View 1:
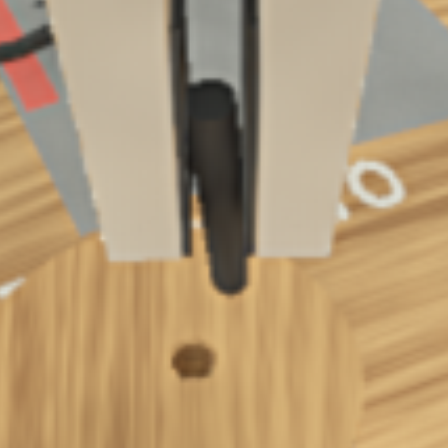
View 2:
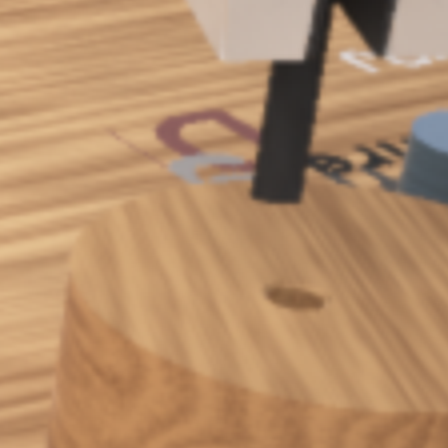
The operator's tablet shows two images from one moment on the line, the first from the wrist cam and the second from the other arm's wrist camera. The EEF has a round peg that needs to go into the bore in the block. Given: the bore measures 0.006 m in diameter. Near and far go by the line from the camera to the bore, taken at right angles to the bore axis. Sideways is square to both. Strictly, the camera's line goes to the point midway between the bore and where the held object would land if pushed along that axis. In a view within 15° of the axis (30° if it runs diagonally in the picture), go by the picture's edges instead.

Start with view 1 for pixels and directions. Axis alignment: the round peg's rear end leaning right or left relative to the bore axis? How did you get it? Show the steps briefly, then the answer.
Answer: Tip at (230, 278)
30 mm back along its center line: (215, 153)
If it were straight, that would be at (226, 111)
The difference has a component of 13.7 px left
At about 9.88 px/mm, that's 13.7 / 9.88 = 1.4 mm
Its rear end leans asin(1.4 / 30) = 3° that way, so its tip points right
=> left
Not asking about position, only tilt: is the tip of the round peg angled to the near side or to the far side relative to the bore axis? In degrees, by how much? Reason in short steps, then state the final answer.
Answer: Tip at (230, 278)
30 mm back along its center line: (215, 153)
If it were straight, that would be at (226, 111)
The difference has a component of 38.1 px to the near side
At about 6.57 px/mm, that's 38.1 / 6.57 = 5.8 mm
Its rear end leans asin(5.8 / 30) = 11° that way, so its tip points to the far side
=> far side, 11°
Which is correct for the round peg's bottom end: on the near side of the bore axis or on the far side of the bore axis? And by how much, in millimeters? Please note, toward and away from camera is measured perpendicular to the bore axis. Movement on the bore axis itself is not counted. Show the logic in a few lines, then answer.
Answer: View 1: tip at (230, 278), bore at (192, 359)
View 2: tip at (275, 198), bore at (296, 295)
Let g be the gap along the axis, d the offset away from view 1's camera, and s the offset to the right in view 1
s ≈ 5.6 mm
In view 1 it looks 10.2 mm out along the axis: 0.53 g + 0.85 d - 0.03 s = 10.2
In view 2 it looks 9.8 mm out along the axis: 0.9 g - 0.41 d - 0.16 s = 9.8
Solving: g = 13.6 mm, d = 3.7 mm
=> far side, 3.7 mm
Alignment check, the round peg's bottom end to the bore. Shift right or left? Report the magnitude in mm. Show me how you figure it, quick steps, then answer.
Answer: Tip at (230, 278), bore at (192, 359)
Gap along the axis ≈ 13.7 mm
Pushed straight in, it lands at (231, 335)
Its miss has a component of 40.3 px right
Scale that way ≈ 7.13 px/mm
Offset = 40.3 / 7.13 = 5.7 mm
=> left, 5.7 mm
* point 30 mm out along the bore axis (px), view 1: (179, 222)
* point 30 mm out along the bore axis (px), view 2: (348, 39)
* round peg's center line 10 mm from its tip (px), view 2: (290, 106)
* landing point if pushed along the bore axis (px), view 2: (254, 311)
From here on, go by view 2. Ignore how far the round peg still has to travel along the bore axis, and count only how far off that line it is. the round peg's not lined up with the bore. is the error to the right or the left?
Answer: to the left
